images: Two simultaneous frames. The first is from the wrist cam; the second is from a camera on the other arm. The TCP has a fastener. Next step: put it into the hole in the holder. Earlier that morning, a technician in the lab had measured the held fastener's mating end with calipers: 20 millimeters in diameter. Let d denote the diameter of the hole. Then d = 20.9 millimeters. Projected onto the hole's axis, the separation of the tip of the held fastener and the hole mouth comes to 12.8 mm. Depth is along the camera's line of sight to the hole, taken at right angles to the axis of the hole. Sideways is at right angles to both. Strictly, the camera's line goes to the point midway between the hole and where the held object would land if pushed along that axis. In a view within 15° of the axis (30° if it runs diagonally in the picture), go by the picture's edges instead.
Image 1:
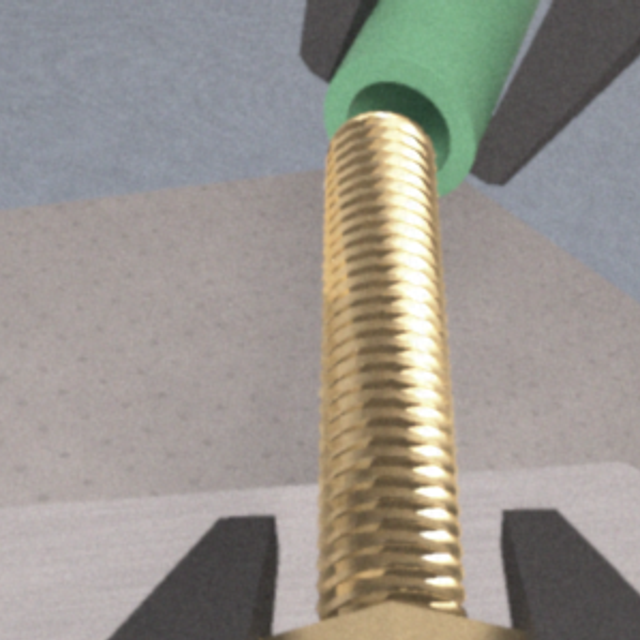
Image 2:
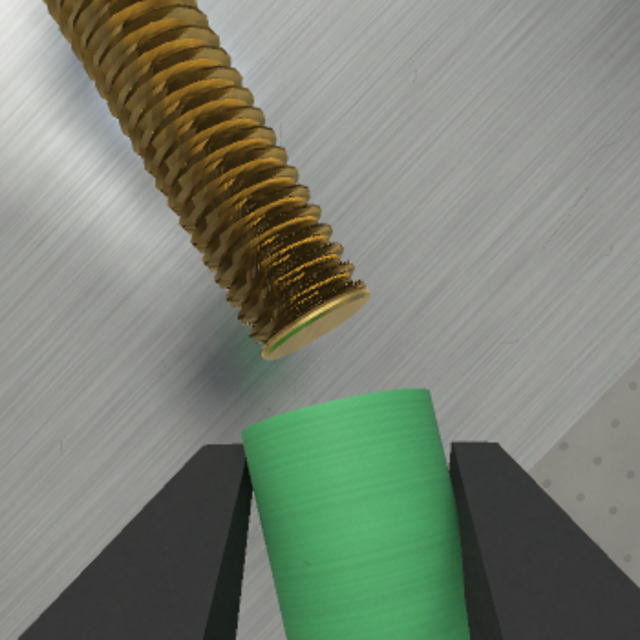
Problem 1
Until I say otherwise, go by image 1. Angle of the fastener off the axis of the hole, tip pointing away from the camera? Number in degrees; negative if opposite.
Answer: 8

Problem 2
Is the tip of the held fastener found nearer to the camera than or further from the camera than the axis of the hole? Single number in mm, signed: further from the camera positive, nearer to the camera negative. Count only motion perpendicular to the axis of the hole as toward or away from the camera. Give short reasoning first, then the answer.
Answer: Image 1: tip at (380, 158), hole at (398, 133)
Image 2: tip at (318, 329), hole at (336, 413)
Let g be the gap along the axis, d the offset away from image 1's camera, and s the offset to the right in image 1
s ≈ -0.9 mm
In image 1 it looks 5.2 mm out along the axis: 0.64 g + 0.77 d = 5.2
In image 2 it looks 13.2 mm out along the axis: 0.99 g - 0.12 d - 0.02 s = 13.2
Solving: g = 12.8 mm, d = -3.9 mm
Answer: -3.9
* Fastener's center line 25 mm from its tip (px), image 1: (382, 256)
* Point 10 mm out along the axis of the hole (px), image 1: (382, 166)
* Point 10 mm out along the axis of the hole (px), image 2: (322, 352)
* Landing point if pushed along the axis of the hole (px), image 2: (337, 410)
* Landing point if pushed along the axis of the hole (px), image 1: (401, 116)

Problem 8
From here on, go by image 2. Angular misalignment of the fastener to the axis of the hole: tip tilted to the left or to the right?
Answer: Right

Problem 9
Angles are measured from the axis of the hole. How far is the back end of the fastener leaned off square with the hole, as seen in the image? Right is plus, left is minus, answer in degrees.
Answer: -18°

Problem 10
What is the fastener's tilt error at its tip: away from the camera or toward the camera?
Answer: The tip is off by 5° away from the camera.
